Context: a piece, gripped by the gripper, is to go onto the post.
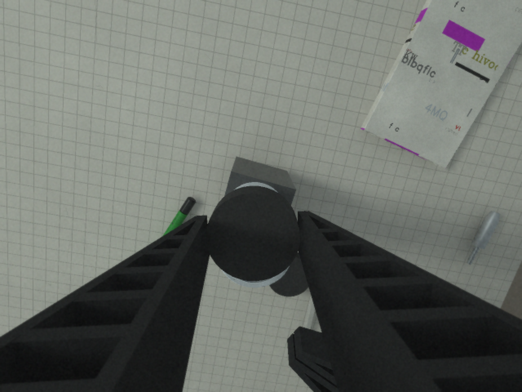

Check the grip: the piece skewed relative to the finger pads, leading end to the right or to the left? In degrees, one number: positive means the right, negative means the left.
3
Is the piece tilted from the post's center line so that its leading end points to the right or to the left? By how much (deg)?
2° right
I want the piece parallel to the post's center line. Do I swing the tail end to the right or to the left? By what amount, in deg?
2° right
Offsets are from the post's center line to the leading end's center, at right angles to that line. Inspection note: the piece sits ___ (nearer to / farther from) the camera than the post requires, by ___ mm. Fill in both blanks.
Nearer to, 15.1 mm
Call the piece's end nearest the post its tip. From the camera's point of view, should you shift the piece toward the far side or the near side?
The far side
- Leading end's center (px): (254, 227)
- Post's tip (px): (254, 255)
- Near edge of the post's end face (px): (254, 221)
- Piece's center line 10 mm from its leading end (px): (253, 236)
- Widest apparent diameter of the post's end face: 72 px
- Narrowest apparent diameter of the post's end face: 66 px
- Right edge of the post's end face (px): (290, 255)
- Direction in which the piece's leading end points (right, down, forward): [0.02, -0.28, 0.96]
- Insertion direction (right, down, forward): [-0.02, -0.27, 0.96]
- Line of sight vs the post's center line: 26°
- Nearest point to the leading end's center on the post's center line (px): (254, 258)
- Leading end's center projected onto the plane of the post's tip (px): (254, 224)
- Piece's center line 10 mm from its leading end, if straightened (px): (253, 236)
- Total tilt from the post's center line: 2°
